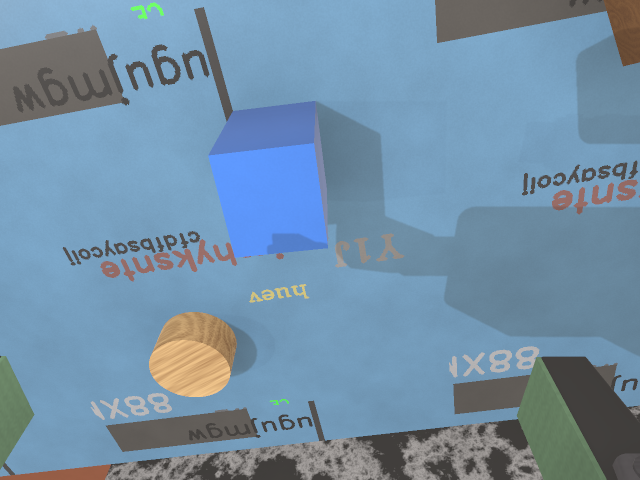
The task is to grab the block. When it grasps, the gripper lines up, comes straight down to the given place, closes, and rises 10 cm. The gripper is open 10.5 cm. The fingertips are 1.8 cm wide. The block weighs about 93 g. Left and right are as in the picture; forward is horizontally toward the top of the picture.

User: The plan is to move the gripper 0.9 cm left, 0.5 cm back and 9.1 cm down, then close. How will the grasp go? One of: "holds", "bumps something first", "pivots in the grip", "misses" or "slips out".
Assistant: misses
